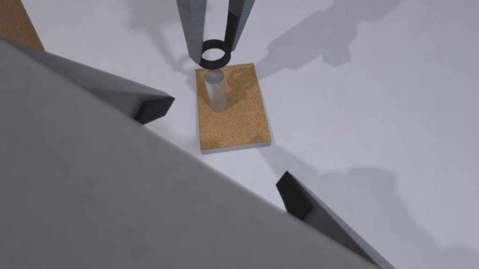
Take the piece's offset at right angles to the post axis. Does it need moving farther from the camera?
No.
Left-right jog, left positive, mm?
2.8 mm
